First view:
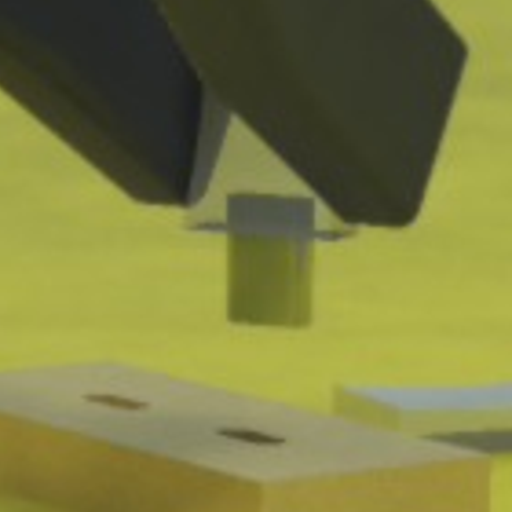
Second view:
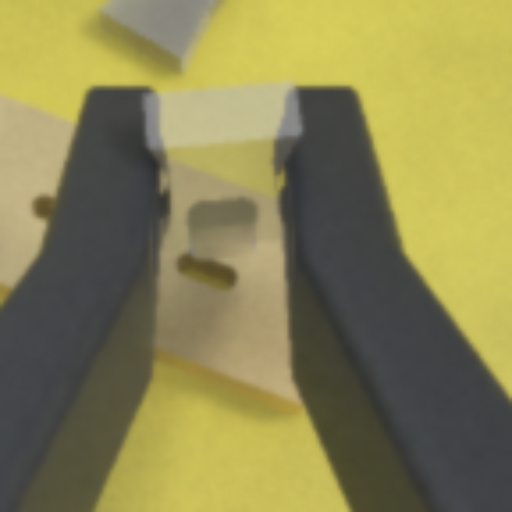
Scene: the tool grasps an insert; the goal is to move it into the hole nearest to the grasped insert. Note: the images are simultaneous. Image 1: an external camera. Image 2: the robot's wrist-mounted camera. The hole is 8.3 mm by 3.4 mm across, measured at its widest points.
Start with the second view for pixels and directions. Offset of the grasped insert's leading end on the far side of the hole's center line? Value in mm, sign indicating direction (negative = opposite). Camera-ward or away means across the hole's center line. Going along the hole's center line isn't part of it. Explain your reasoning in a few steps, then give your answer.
The second view: tip at x=222, y=246, hole at x=206, y=270
The first view: tip at x=269, y=323, hole at x=250, y=436
Let g be the gap along the axis, d the offset away from the second view's camera, and s the offset to the right in the second view
s ≈ 2.0 mm
In the second view it looks 2.9 mm out along the axis: 0.33 g + 0.94 d - 0.02 s = 2.9
In the first view it looks 9.9 mm out along the axis: 0.98 g + 0.15 d - 0.09 s = 9.9
Solving: g = 10.4 mm, d = -0.5 mm
Answer: -0.5
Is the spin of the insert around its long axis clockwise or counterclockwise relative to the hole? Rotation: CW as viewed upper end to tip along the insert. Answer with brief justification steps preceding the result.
Across its tip, its midline runs from x=191, y=249 to x=253, y=243
Matched to the hole, that would run from x=193, y=235 to x=251, y=257
So it's rolled about 28° counterclockwise
Answer: Counterclockwise
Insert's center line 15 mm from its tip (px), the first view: x=271, y=152
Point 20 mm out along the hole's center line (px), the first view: x=253, y=210
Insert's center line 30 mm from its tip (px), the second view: x=222, y=142
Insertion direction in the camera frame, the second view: [0.00, 0.42, 0.91]
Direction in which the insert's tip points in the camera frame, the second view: [0.00, 0.42, 0.91]
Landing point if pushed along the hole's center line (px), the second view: x=222, y=274
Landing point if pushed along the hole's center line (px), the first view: x=267, y=439
